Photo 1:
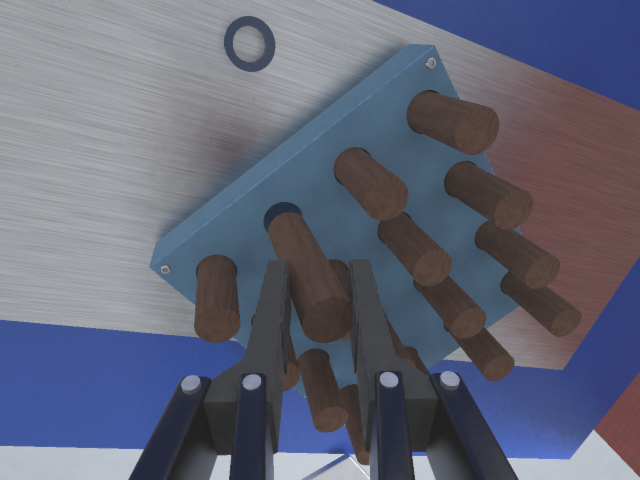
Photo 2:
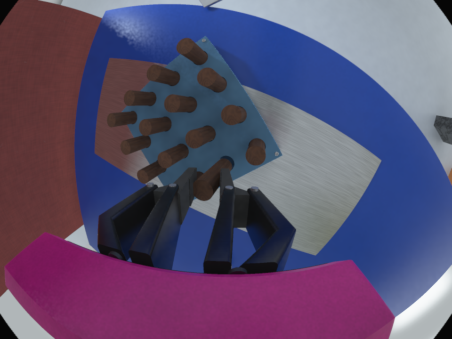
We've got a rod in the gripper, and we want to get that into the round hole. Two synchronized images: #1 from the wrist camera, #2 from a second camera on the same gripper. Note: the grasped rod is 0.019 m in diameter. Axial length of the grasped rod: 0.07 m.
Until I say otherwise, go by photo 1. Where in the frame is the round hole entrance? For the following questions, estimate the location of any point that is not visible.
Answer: (283, 221)

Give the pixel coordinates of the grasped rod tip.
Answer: (287, 230)

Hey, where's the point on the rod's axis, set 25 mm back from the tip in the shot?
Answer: (299, 255)

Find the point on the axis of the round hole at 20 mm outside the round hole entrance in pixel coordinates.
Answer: (290, 238)

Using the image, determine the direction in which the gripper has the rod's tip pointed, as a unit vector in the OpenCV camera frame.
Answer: [-0.27, -0.45, 0.85]

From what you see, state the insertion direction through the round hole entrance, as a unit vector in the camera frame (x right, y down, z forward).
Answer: [-0.23, -0.44, 0.87]

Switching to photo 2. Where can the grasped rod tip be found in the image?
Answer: (224, 166)

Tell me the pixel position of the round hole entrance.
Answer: (226, 163)

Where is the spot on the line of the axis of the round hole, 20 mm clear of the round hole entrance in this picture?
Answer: (222, 168)

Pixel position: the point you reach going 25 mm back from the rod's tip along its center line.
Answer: (218, 173)

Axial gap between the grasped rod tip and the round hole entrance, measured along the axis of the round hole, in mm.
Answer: 11.1 mm

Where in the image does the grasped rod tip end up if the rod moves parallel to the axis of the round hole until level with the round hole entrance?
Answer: (226, 163)

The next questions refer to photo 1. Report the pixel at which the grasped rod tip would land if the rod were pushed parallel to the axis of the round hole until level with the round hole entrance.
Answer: (284, 221)

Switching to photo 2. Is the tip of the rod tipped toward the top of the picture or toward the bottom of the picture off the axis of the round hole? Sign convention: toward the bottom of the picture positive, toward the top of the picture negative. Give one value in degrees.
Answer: 1

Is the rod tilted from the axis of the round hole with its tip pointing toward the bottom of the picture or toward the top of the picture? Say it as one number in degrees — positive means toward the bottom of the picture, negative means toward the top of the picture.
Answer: 1

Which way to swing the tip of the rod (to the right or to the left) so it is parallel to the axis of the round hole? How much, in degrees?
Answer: 2 deg left

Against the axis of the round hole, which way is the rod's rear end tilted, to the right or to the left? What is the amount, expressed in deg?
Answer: 2 deg left
